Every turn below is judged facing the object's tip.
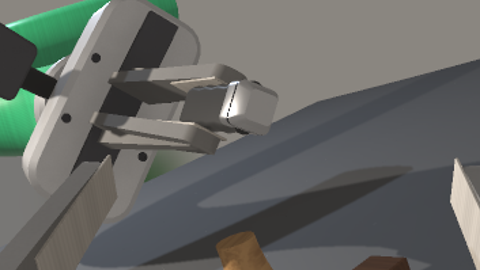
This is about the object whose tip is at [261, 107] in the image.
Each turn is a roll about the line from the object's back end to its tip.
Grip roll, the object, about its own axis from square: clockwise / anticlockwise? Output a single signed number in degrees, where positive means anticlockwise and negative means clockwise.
7
